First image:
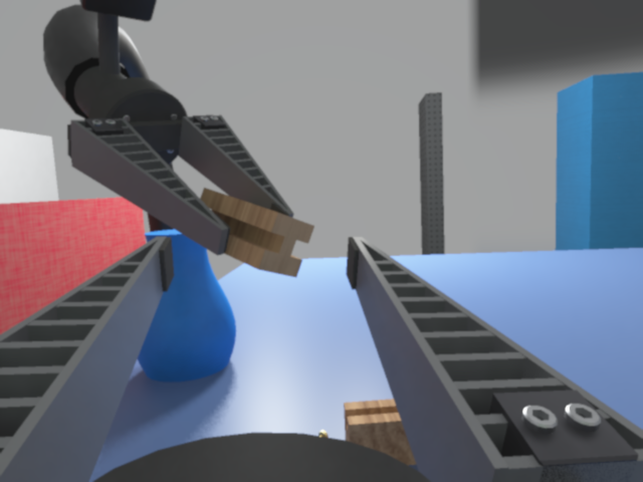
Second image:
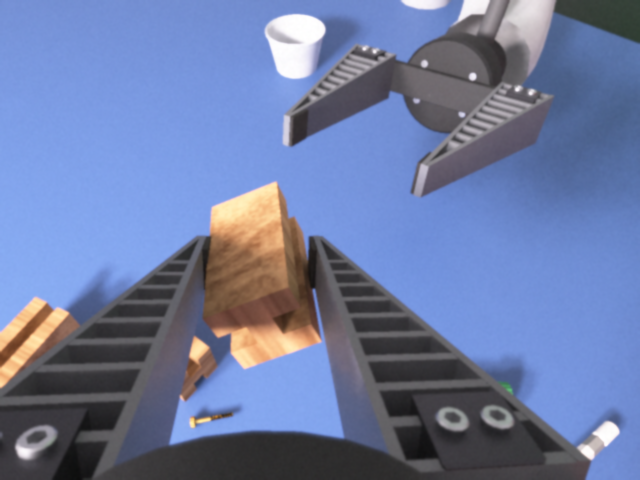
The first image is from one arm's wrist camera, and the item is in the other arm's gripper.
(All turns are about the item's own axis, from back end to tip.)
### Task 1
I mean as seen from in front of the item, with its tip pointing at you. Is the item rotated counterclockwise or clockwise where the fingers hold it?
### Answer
Clockwise
